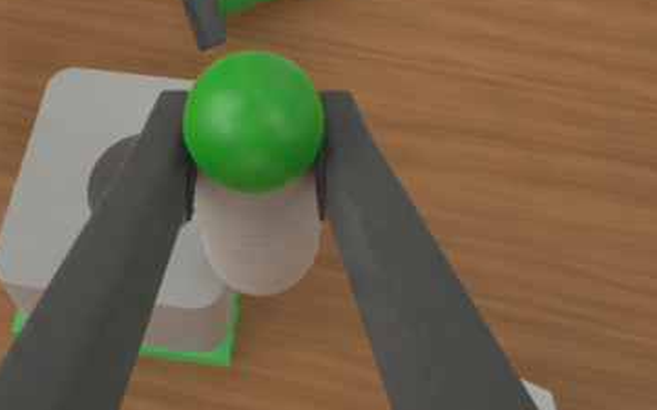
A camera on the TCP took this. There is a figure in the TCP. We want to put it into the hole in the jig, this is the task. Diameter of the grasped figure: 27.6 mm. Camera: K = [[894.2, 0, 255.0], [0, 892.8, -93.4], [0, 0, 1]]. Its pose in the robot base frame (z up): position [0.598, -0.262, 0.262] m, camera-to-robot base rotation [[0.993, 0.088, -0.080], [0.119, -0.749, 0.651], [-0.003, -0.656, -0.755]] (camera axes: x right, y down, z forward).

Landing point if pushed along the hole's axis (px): (261, 242)
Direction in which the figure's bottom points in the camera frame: [0.02, 0.58, 0.81]
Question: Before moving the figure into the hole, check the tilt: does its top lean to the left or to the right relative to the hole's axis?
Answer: Left
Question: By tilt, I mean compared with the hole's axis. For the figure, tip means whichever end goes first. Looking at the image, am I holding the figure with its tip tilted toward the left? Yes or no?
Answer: No
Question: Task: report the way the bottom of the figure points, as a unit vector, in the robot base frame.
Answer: [0.01, 0.10, -1.00]
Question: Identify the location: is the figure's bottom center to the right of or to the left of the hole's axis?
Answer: Right
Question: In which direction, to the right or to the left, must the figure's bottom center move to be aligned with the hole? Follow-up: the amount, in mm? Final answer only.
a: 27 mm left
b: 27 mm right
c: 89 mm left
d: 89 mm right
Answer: a
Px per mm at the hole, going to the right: 4.0
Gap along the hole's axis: 5 mm
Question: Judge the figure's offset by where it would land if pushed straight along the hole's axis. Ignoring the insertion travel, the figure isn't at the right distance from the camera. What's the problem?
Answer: It's too close to the camera.
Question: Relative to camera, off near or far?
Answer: Near
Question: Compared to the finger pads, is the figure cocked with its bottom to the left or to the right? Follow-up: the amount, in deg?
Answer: 1° right
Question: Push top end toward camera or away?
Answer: away
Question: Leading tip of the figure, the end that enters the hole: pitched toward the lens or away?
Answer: Away
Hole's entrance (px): (145, 185)
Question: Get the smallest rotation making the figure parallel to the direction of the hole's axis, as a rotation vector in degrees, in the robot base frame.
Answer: [-6, 1, 0]
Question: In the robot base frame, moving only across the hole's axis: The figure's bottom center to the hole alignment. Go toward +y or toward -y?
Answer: +y
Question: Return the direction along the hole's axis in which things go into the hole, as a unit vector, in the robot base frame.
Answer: [0.00, 0.00, -1.00]
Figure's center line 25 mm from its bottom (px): (259, 203)
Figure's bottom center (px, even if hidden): (261, 235)
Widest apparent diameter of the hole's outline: 118 px
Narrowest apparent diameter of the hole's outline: 107 px
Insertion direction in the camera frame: [0.00, 0.66, 0.75]
